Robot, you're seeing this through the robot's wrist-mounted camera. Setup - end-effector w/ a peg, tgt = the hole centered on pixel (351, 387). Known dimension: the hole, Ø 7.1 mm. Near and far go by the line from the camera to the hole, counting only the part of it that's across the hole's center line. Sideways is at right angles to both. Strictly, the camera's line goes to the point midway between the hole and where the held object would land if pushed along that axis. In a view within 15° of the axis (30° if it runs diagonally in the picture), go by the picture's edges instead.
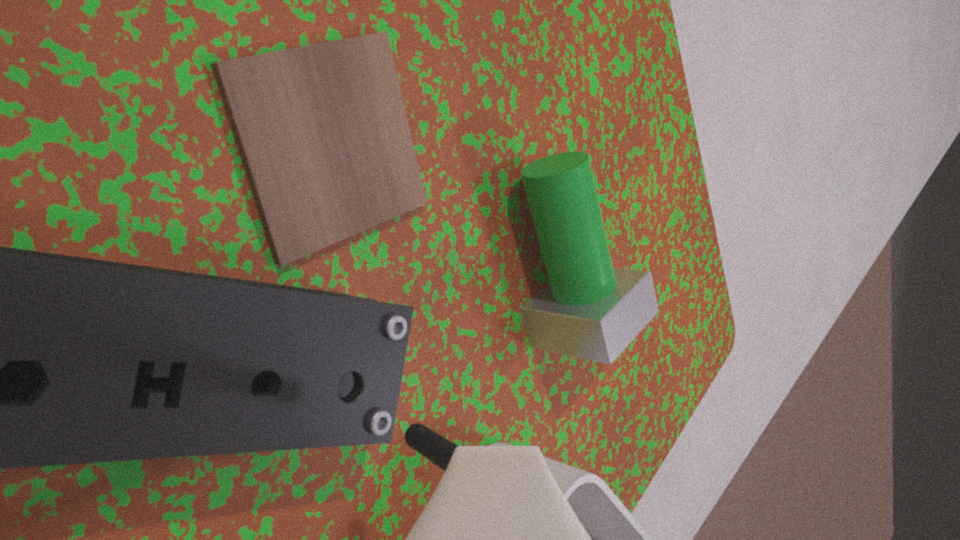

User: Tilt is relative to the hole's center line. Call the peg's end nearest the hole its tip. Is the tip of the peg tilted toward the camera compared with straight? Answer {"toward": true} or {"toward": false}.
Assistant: {"toward": false}

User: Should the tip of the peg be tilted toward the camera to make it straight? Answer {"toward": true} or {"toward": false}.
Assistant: {"toward": true}

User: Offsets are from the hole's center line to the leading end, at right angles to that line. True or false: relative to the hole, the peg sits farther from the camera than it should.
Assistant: True

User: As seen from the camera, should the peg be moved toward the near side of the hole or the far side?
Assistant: near

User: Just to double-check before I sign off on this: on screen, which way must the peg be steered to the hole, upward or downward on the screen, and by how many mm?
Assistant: Upward, 4.8 mm
